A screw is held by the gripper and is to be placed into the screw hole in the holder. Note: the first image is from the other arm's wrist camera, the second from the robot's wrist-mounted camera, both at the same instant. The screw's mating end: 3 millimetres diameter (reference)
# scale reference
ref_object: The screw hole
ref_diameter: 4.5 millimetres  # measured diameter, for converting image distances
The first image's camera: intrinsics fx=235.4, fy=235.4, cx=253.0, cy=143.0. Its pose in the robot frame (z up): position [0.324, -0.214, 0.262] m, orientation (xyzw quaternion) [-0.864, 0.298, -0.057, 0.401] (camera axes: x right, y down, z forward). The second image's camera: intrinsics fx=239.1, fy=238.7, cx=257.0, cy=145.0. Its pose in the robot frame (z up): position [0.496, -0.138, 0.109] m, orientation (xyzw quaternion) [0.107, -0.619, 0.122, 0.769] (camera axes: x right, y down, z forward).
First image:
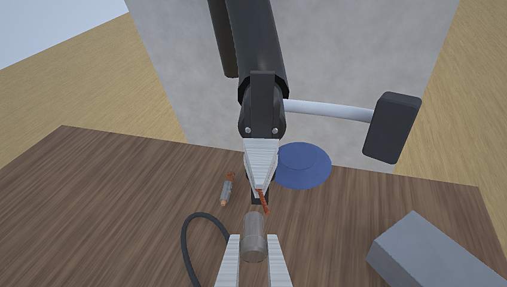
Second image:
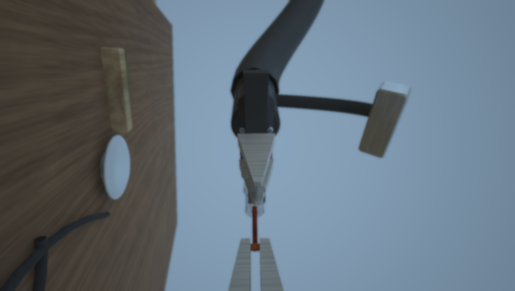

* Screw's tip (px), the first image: x=267, y=213
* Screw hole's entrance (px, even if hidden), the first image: x=253, y=217
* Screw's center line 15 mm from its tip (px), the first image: x=261, y=195
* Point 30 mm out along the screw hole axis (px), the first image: x=253, y=181
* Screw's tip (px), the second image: x=254, y=206
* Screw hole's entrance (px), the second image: x=254, y=212
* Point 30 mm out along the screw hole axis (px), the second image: x=255, y=262
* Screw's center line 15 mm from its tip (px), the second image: x=254, y=233
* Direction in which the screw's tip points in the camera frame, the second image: [-0.02, -0.77, 0.63]
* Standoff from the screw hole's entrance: 2.5 mm
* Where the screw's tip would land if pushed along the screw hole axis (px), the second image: x=254, y=203
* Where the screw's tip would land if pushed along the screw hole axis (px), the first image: x=267, y=217
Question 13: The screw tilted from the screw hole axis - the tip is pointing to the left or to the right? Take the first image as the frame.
Right
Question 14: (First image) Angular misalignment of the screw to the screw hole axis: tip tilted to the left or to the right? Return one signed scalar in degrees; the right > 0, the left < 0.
+13
